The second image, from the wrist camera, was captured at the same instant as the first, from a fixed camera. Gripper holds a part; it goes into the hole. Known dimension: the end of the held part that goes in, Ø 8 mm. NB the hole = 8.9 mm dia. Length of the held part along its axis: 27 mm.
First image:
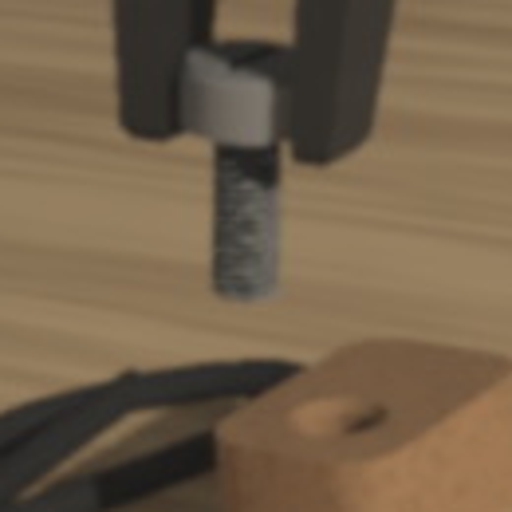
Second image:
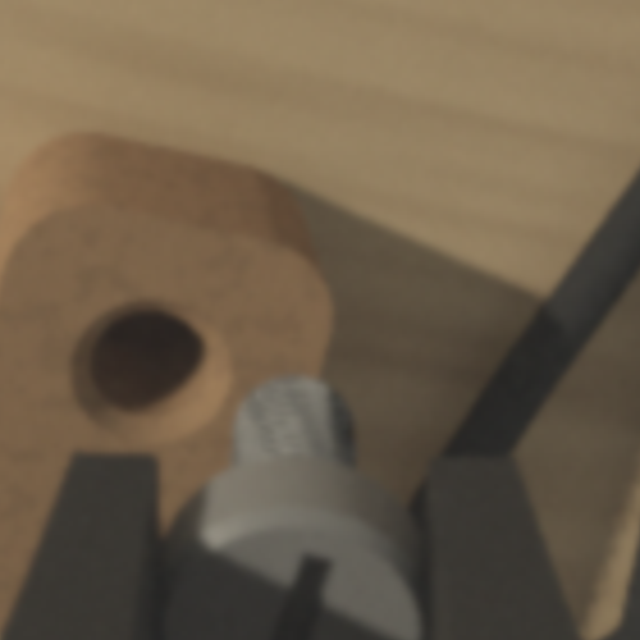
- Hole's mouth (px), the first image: (337, 416)
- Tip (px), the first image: (245, 289)
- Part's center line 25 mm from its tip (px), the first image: (248, 78)
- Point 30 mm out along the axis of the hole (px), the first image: (318, 167)
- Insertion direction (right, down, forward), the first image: [0.07, 0.89, 0.46]
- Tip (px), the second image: (294, 426)
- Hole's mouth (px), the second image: (150, 372)
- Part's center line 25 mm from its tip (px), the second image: (292, 615)
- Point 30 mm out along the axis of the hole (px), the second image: (174, 580)
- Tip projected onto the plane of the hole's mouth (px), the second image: (269, 327)
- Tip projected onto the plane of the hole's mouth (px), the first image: (257, 423)
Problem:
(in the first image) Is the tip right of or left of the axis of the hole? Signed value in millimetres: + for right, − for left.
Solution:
-9.4
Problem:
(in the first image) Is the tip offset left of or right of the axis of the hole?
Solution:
Left
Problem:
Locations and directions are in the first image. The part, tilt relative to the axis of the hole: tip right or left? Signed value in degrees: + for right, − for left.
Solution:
-6
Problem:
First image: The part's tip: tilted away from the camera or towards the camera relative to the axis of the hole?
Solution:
Away
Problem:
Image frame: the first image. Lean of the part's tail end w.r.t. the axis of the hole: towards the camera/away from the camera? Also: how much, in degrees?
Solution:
Towards, 4°
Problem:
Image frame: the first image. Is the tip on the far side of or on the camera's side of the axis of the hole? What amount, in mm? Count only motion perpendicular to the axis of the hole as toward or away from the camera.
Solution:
Camera's side, 0.1 mm
